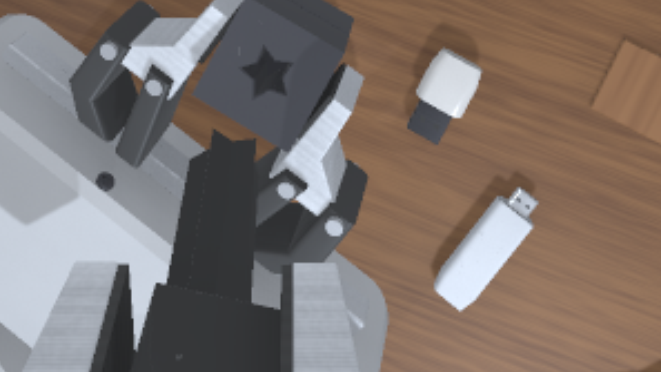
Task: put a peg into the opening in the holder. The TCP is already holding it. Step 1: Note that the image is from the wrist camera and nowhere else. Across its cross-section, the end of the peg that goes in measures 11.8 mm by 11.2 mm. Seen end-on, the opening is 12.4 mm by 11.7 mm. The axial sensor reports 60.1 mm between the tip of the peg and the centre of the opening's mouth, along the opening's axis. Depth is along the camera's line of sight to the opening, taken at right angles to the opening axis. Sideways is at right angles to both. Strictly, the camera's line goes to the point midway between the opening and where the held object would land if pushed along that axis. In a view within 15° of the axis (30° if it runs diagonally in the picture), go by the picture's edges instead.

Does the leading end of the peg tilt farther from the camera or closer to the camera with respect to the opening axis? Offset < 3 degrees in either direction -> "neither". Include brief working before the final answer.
Leading end at x=227, y=158
30 mm back along its center line: x=208, y=314
If it were straight, that would be at x=176, y=246
The difference has a component of 45.5 px farther from the camera
At about 7.57 px/mm, that's 45.5 / 7.57 = 6.0 mm
Its rear end leans asin(6.0 / 30) = 12° that way, so its leading end points closer to the camera
Answer: closer

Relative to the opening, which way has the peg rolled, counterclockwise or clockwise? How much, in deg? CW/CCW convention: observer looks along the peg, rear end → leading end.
12 degrees counterclockwise

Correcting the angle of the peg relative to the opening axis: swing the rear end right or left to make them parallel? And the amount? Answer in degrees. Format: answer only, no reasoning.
15 degrees left

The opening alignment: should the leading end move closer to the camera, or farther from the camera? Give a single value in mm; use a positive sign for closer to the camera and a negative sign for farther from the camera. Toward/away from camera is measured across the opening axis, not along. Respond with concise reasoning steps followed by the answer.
Leading end at x=227, y=158, opening at x=267, y=74
Gap along the axis ≈ 60.1 mm
Pushed straight in, it lands at x=280, y=64
Its miss has a component of 15.4 px closer to the camera
Scale that way ≈ 4.07 px/mm
Offset = 15.4 / 4.07 = 3.8 mm
Answer: -3.8

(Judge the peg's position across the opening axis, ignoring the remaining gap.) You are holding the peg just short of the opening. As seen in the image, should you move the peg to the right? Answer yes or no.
No

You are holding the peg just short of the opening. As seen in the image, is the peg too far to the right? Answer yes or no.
Yes

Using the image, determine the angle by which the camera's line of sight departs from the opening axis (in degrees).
18
